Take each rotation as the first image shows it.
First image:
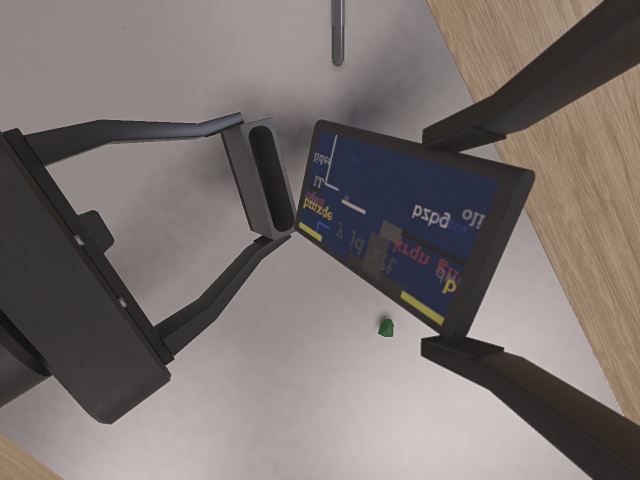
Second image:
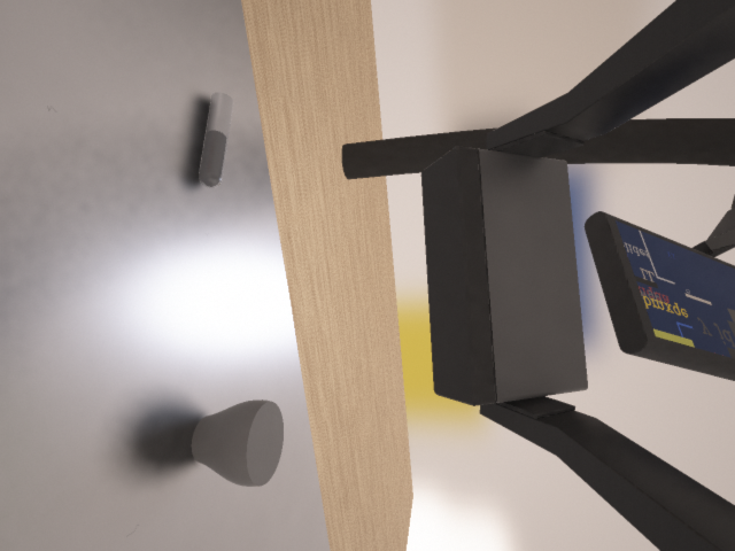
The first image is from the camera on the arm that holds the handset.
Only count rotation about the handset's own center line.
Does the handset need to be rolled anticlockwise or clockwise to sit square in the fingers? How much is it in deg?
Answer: Clockwise, 2.0 degrees
